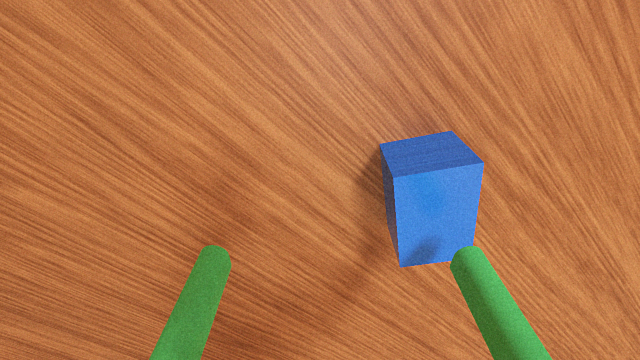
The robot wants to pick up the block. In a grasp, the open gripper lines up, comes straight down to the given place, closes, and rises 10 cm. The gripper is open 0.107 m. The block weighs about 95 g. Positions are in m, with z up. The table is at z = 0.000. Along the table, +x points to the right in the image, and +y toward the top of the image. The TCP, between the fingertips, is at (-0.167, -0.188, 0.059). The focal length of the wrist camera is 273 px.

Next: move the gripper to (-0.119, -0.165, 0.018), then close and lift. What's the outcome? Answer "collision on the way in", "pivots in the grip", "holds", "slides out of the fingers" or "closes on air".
holds

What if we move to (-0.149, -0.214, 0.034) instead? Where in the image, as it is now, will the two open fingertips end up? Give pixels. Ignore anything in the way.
(278, 255) and (454, 255)

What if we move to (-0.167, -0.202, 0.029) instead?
(248, 234) and (426, 235)

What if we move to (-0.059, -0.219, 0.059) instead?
(438, 297) and (635, 298)

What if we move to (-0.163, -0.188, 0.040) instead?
(247, 230) and (444, 231)

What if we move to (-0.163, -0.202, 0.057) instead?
(244, 273) and (451, 274)

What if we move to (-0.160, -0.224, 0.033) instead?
(262, 264) and (431, 265)

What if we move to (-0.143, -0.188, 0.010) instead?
(289, 197) and (457, 198)
